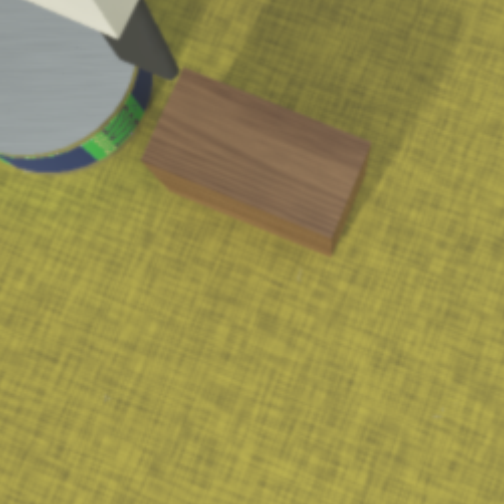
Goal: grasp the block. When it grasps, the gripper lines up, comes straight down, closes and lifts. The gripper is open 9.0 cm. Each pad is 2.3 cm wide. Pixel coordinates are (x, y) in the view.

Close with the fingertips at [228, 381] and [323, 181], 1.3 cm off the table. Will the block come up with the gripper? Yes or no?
No
